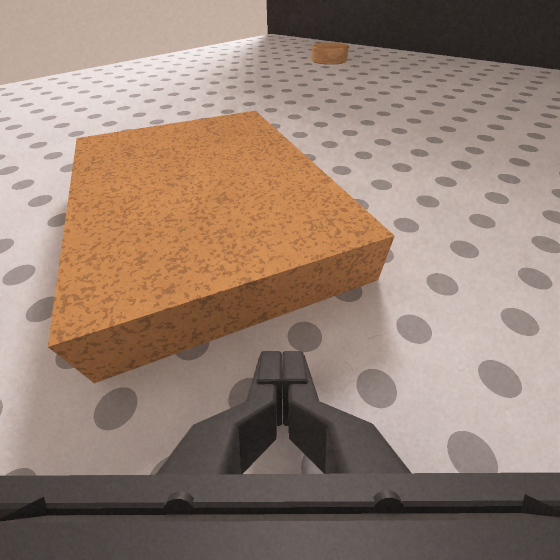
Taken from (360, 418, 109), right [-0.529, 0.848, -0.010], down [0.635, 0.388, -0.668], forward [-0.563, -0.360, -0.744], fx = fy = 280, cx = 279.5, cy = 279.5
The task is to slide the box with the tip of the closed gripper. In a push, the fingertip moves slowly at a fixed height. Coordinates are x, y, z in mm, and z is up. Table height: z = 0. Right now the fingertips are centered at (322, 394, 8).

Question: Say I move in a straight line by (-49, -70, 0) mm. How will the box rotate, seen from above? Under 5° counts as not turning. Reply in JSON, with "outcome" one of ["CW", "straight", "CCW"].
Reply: {"outcome": "straight"}

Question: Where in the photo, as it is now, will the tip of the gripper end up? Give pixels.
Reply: (222, 236)
